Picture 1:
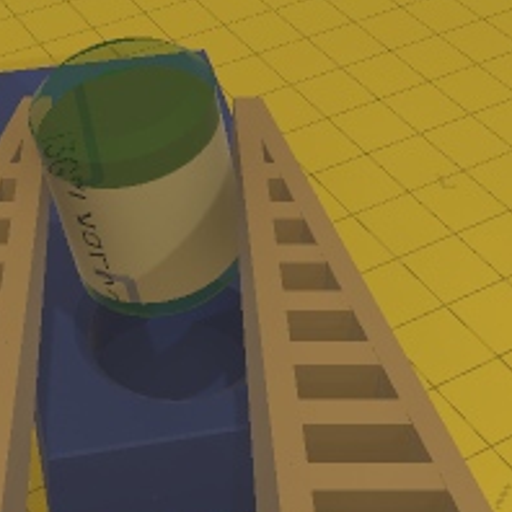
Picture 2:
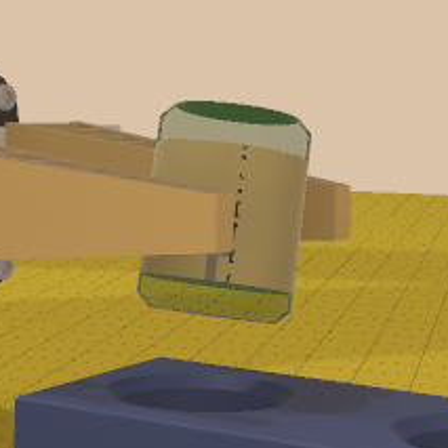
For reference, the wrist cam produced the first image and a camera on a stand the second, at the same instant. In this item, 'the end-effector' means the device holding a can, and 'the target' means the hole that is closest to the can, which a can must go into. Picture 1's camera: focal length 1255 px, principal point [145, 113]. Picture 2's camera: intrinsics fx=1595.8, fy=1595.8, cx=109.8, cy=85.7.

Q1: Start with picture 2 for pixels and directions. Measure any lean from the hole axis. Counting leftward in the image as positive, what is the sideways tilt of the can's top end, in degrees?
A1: -6°

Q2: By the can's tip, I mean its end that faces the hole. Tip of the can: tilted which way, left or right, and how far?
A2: 6° to the left

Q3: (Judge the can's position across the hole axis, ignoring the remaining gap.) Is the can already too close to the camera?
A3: No

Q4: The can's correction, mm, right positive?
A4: -1 mm

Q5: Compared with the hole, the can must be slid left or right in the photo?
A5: Left

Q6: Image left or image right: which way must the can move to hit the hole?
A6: Image left

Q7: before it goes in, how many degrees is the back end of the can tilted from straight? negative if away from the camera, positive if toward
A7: -10°

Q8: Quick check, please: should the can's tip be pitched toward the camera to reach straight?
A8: No
